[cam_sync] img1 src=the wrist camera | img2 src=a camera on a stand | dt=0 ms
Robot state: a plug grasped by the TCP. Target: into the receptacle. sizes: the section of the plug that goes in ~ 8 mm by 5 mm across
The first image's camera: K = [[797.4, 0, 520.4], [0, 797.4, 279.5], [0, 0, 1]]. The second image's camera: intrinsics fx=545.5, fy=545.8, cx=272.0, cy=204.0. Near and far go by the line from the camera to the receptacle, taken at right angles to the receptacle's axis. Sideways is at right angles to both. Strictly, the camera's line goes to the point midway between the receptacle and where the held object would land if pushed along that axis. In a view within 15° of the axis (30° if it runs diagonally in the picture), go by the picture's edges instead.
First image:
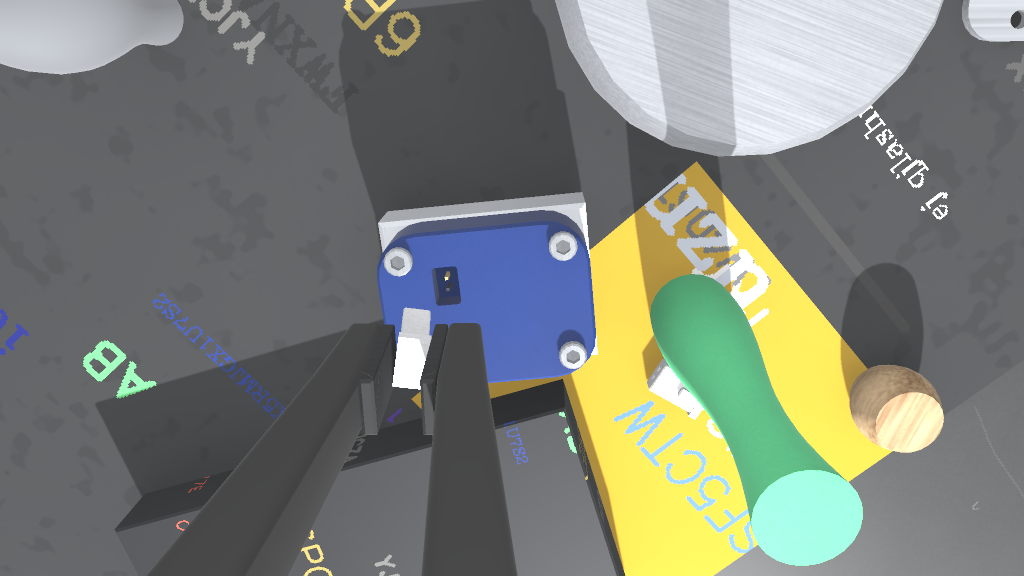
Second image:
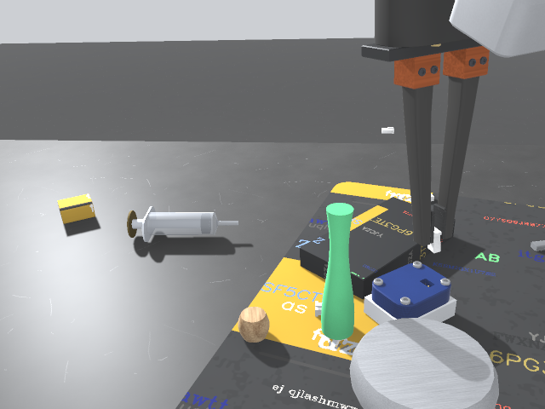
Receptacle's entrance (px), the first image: (446, 286)
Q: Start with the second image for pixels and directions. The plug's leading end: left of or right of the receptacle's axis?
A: Right
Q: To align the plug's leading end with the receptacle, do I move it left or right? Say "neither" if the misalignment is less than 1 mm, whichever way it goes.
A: Left
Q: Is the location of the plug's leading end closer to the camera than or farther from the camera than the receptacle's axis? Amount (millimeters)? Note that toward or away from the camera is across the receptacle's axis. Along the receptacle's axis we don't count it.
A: Farther, 3 mm
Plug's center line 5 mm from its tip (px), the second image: (433, 243)
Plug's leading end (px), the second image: (434, 249)
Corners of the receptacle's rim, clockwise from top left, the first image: (430, 268), (456, 265), (461, 303), (436, 306)
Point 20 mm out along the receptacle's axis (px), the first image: (435, 317)
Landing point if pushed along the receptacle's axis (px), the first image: (430, 289)
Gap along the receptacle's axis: 24 mm
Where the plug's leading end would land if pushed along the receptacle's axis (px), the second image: (430, 280)
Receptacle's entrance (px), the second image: (427, 282)
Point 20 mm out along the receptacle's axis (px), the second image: (430, 256)
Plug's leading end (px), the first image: (414, 327)
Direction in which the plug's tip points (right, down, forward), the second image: [0.17, 0.89, 0.42]
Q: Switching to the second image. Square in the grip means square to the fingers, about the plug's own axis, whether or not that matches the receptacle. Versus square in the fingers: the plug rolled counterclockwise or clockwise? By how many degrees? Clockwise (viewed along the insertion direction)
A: Clockwise, 10°
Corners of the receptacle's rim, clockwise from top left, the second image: (419, 281), (425, 278), (435, 284), (429, 287)
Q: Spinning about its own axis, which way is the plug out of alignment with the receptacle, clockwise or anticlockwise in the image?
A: It's out clockwise.
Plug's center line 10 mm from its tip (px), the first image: (412, 351)
